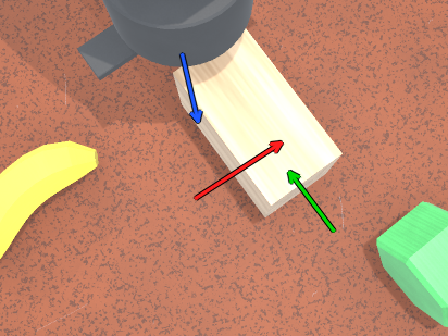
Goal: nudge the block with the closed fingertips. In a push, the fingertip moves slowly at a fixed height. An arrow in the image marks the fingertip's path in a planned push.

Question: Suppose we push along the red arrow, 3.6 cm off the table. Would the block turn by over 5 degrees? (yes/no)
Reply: yes
